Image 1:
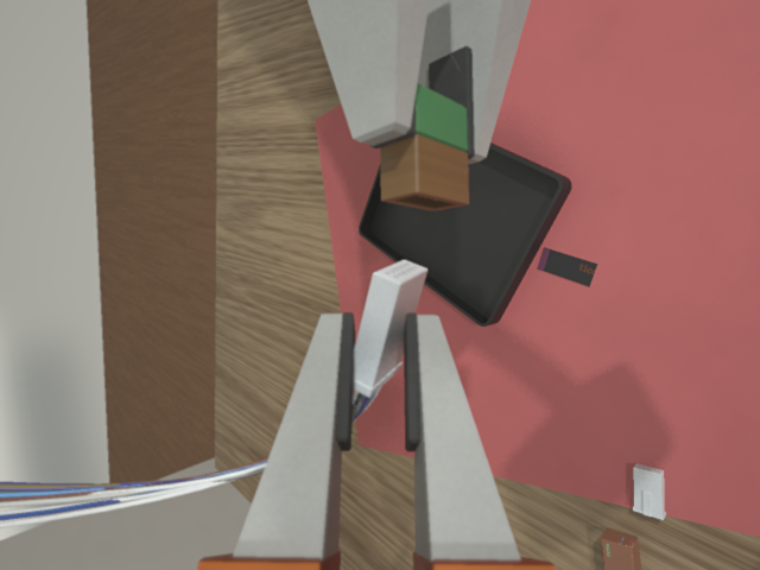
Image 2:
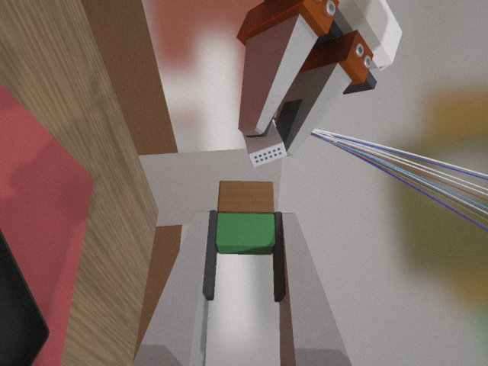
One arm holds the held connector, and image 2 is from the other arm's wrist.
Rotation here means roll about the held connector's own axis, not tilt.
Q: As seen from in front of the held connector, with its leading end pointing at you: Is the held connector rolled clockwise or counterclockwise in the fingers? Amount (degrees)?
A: clockwise, 28.3°
